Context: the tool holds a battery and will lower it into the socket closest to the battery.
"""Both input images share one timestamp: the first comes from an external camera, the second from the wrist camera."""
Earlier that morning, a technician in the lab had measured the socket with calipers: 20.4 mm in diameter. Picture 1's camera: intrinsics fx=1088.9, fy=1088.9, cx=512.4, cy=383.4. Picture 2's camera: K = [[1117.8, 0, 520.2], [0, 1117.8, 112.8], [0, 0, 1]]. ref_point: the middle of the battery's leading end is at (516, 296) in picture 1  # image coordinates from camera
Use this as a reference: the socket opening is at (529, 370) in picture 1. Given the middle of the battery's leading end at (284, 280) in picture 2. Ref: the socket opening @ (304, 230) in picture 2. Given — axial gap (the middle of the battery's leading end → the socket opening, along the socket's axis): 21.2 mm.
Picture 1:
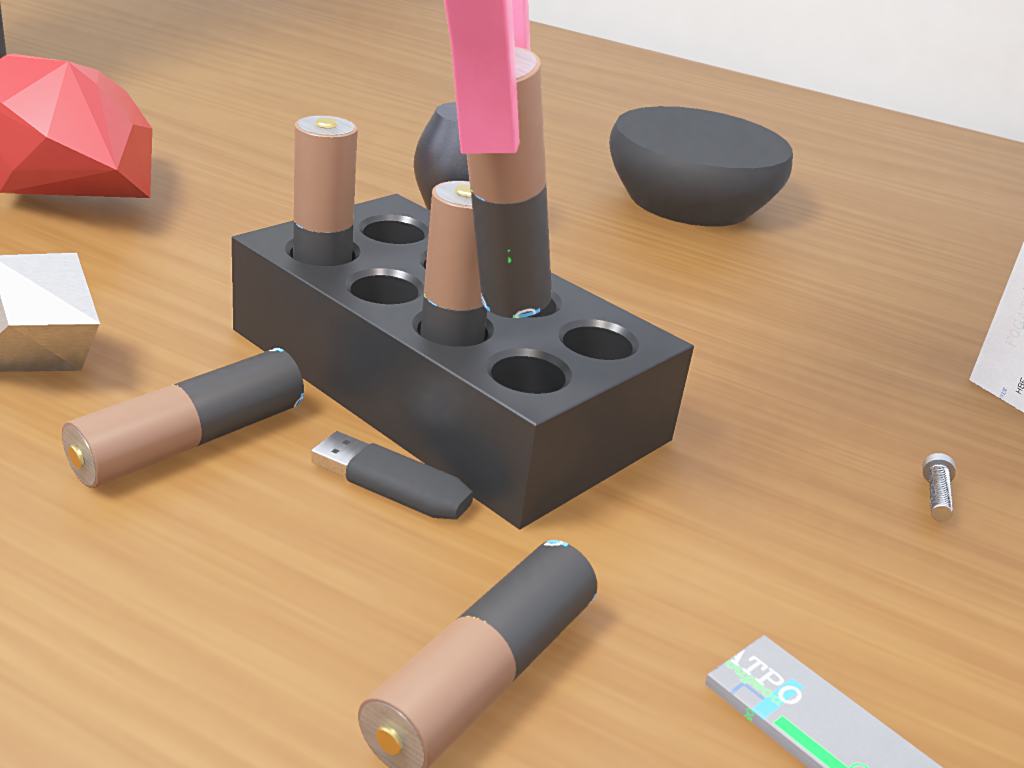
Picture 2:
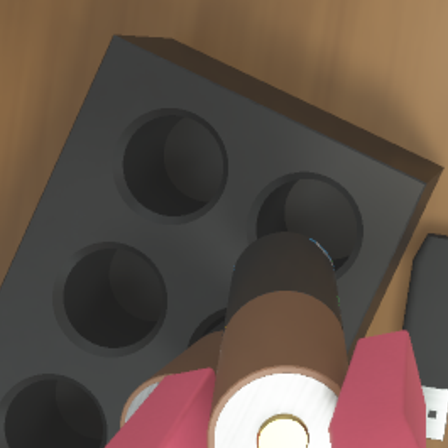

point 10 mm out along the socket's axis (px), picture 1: (533, 338)
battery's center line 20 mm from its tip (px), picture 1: (512, 233)
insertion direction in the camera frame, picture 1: [-0.12, 0.85, 0.52]
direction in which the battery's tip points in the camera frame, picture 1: [0.06, 0.73, 0.68]
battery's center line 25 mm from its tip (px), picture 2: (283, 327)
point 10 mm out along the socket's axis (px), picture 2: (292, 238)
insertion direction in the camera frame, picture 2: [0.03, -0.05, 1.00]
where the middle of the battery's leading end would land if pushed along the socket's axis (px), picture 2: (310, 259)
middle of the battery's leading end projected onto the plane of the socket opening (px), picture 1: (507, 366)
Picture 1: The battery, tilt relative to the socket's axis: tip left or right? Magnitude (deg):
9° right
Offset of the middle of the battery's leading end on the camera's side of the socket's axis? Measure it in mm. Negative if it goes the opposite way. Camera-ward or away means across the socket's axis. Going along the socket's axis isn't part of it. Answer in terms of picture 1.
-0.4
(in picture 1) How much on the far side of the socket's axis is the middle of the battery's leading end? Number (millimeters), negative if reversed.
0.4
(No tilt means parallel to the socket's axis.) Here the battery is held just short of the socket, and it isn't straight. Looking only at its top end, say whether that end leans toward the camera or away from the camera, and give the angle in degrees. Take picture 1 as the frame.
Toward the camera, 12°
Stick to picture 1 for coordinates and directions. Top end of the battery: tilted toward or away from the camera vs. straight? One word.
toward
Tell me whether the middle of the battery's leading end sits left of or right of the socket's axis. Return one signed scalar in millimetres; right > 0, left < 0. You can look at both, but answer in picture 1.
-5.9
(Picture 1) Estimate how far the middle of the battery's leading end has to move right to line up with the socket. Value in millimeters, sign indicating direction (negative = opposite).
5.9
